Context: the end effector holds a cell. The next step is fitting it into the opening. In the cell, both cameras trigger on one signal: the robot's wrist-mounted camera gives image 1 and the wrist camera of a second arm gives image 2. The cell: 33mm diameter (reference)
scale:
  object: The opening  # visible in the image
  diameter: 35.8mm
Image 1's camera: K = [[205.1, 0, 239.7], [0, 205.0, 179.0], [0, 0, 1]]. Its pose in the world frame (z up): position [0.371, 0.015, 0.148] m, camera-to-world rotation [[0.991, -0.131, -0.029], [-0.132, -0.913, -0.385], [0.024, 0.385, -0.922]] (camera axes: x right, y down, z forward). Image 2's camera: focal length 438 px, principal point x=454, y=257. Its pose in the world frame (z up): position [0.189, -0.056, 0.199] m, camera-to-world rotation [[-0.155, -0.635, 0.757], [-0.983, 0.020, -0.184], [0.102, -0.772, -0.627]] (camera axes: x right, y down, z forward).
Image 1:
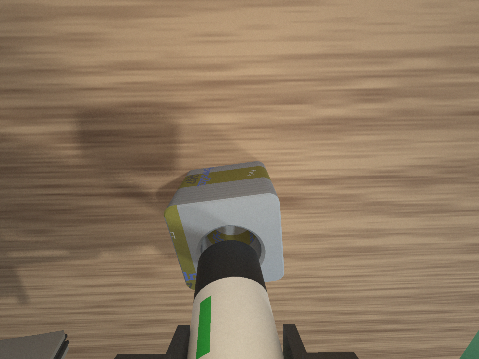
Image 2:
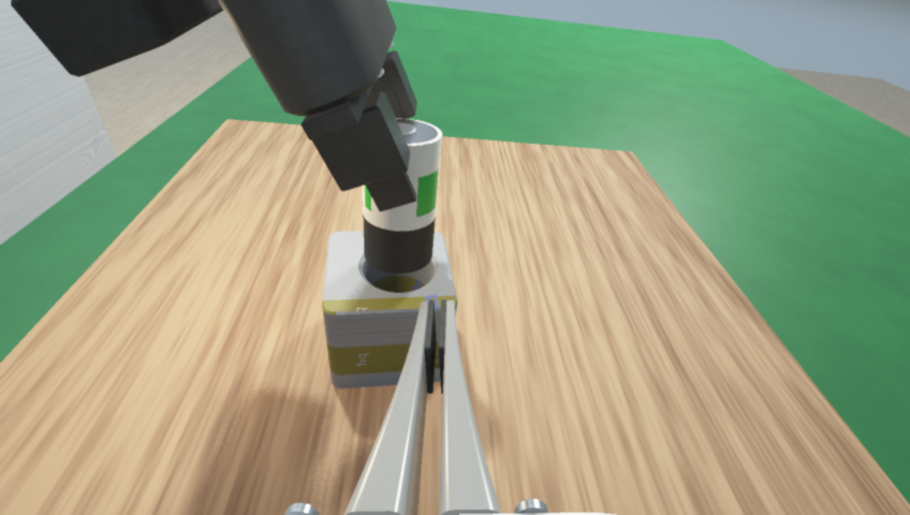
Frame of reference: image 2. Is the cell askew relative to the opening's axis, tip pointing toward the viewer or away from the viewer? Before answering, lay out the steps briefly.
Tip at x=398, y=253
50 mm back along its center line: x=401, y=156
If it were straight, that would be at x=401, y=160
The difference has a component of 4.5 px away from the viewer
At about 1.1 px/mm, that's 4.5 / 1.1 = 4.1 mm
Its back end leans asin(4.1 / 50) = 5° that way, so its tip points toward the viewer
So: Toward
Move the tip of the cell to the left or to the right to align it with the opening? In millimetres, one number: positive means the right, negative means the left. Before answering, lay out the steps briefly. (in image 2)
Tip at x=398, y=253, opening at x=399, y=265
Gap along the axis ≈ 8.1 mm
Pushed straight in, it lands at x=398, y=266
Its miss has a component of 0.7 px to the left
Scale that way ≈ 2.02 px/mm
Offset = 0.7 / 2.02 = 0.3 mm
So: 0.3
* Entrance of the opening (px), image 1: x=231, y=254
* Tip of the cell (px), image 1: x=228, y=264
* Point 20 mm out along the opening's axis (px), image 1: x=230, y=284
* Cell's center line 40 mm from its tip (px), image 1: x=234, y=349
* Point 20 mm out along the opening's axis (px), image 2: x=399, y=232
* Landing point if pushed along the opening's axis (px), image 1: x=229, y=253
